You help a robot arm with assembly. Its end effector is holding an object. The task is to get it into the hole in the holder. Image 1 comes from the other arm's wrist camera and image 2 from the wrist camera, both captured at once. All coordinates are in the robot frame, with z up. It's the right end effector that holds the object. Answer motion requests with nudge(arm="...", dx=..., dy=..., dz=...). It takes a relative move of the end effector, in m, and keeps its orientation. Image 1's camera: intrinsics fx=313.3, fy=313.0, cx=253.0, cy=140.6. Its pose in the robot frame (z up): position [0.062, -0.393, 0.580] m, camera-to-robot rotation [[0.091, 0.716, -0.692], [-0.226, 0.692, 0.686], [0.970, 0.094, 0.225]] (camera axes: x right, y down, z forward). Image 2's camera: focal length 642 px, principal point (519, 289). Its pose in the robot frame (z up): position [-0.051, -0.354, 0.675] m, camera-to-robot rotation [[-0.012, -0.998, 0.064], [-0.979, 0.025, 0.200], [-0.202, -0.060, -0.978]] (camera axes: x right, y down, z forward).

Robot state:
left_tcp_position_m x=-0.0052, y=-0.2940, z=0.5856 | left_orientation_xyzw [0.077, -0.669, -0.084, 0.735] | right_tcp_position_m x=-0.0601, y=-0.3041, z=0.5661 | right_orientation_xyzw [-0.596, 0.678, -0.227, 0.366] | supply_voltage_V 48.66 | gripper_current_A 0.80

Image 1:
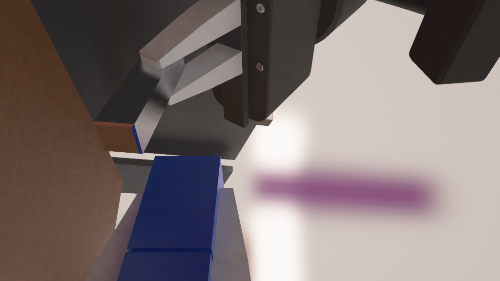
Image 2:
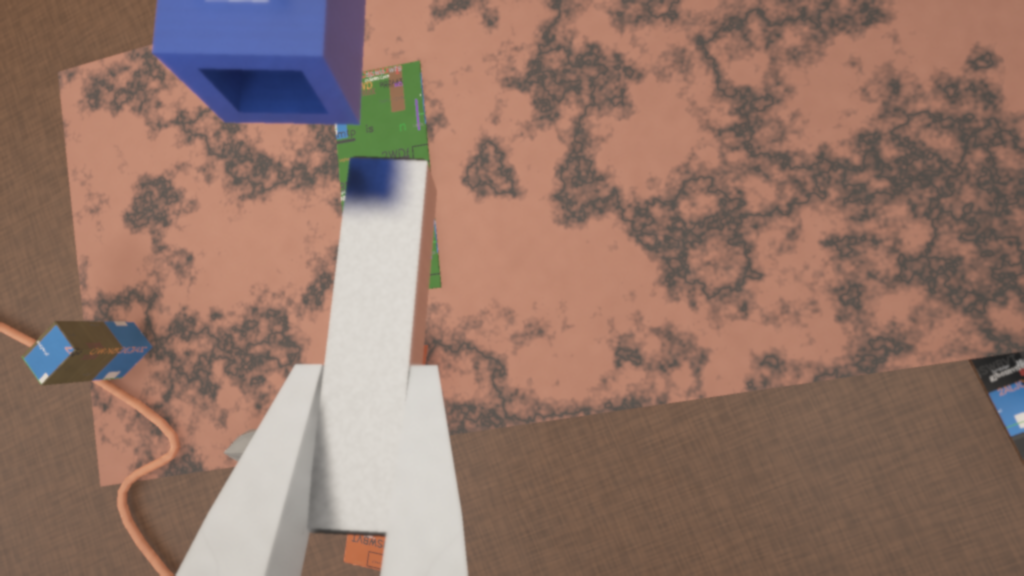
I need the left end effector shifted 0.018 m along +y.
nudge(arm="left", dx=0.0000, dy=0.0180, dz=0.0000)
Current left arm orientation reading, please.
[0.077, -0.669, -0.084, 0.735]
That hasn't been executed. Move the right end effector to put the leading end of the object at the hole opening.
nudge(arm="right", dx=0.0065, dy=0.0101, dz=0.0273)
